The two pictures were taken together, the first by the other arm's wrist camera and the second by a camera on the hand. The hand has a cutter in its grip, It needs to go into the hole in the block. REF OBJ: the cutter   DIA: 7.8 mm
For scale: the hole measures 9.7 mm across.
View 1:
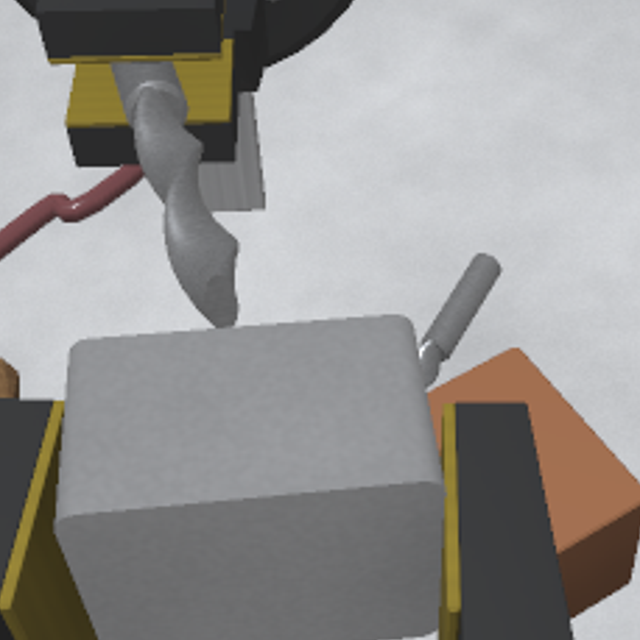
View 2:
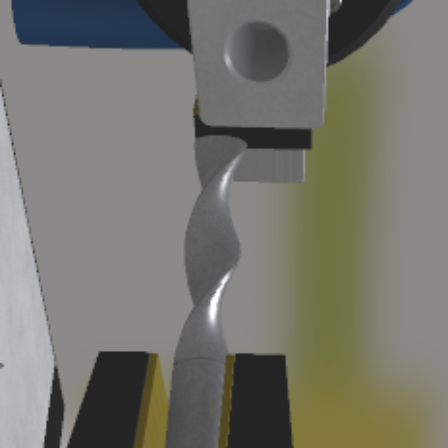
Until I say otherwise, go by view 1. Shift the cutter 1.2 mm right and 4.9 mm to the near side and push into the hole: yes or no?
No. Swing the cutter's tail end 11° right, pivoting on its leading end. Then make that move, and guide it straight in.
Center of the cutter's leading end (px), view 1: [221, 303]
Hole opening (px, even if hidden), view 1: [239, 416]
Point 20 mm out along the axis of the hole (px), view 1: [232, 274]
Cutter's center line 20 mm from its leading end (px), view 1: [185, 195]
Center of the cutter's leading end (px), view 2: [220, 144]
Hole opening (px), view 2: [258, 55]
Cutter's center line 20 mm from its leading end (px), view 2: [212, 255]
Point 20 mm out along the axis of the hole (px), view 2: [252, 130]
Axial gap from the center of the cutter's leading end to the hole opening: 21.2 mm
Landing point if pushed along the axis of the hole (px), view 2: [229, 64]
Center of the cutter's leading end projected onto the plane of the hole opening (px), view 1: [227, 453]
